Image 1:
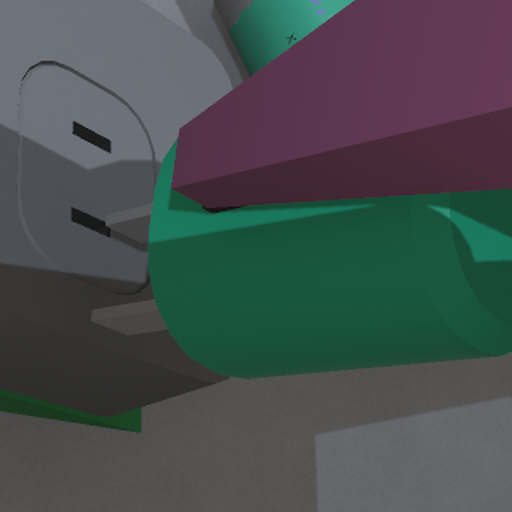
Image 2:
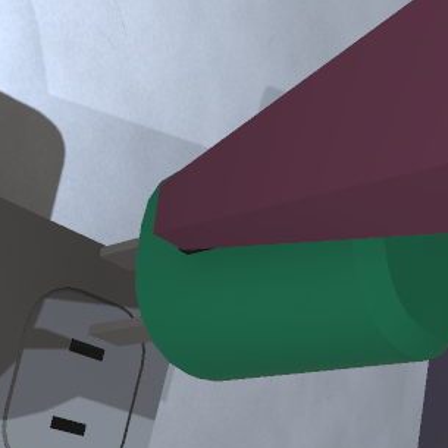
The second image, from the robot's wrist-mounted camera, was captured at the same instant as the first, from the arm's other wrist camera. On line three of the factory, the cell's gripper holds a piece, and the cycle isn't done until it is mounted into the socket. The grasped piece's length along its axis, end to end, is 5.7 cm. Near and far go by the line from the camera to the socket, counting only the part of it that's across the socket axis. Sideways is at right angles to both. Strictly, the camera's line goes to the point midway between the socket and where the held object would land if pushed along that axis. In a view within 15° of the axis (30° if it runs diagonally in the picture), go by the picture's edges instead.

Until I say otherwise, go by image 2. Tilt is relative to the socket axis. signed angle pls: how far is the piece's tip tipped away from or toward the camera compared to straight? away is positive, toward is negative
-3°

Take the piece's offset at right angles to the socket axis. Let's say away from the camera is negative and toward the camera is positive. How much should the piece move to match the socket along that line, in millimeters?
+1.6 mm

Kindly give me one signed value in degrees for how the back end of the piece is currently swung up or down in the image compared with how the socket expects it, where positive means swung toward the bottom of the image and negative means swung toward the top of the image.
-10°

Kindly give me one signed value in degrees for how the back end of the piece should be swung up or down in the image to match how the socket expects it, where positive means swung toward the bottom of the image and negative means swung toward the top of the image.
+10°

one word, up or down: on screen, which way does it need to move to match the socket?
down

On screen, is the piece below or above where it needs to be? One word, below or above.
above
